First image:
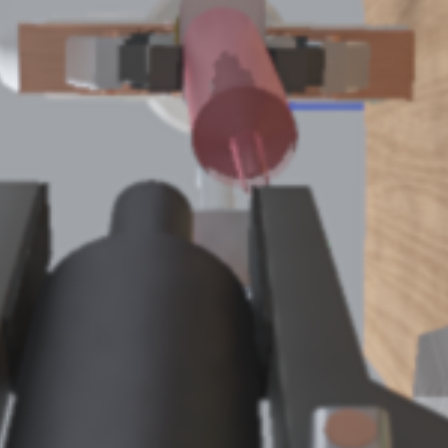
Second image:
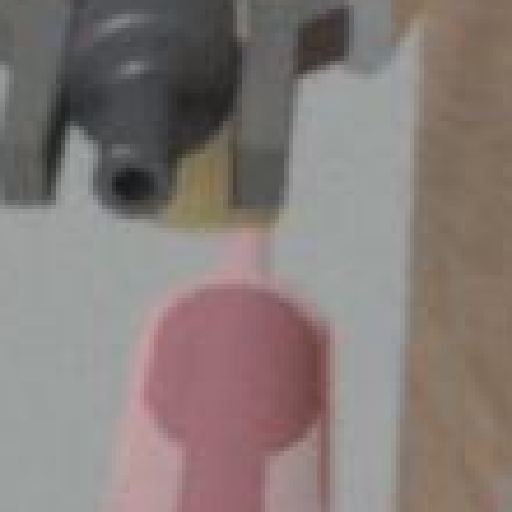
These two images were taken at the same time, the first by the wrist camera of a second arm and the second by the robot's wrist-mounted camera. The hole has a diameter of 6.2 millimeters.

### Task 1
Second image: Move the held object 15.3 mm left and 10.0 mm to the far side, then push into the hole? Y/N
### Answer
No. Tilt the held object's back end 2° right and 6° to the far side, pivoting on its tip. Then make that move, and slide it straight in.
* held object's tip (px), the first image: (256, 184)
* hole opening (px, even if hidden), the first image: (152, 214)
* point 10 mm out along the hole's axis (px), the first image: (155, 180)
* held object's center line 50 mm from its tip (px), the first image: (235, 98)
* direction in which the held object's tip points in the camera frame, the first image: [0.04, 0.31, -0.95]
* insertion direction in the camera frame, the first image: [0.00, 0.42, -0.91]
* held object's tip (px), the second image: (249, 241)
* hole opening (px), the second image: (133, 185)
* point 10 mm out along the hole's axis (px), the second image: (127, 227)
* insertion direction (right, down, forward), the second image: [-0.01, -0.69, 0.72]
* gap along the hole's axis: 24.9 mm
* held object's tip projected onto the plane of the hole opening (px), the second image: (253, 133)
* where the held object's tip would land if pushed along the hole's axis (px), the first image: (265, 266)
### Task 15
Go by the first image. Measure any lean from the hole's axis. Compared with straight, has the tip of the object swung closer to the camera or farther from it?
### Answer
closer
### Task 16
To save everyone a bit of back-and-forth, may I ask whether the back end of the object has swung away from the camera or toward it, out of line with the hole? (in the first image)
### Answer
Away
